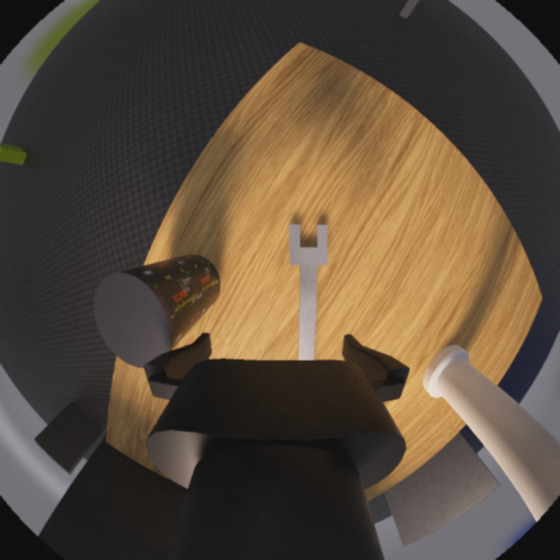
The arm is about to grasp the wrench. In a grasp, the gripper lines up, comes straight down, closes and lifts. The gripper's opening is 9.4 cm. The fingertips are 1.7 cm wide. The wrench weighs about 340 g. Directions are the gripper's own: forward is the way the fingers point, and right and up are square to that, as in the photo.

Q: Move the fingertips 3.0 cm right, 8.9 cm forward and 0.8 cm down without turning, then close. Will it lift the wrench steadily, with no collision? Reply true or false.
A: true

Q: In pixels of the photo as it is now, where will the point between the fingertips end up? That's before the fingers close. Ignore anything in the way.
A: (304, 313)

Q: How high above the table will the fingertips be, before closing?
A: 0.5 cm
